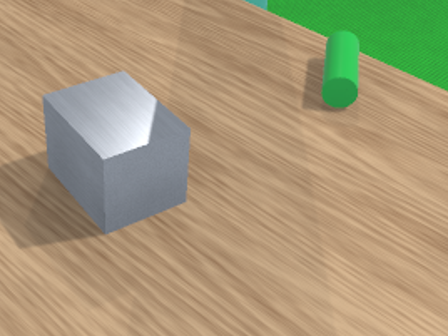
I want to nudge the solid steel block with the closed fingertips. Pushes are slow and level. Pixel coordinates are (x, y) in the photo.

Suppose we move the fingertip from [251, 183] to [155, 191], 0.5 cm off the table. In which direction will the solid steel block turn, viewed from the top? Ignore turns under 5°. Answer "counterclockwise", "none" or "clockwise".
clockwise
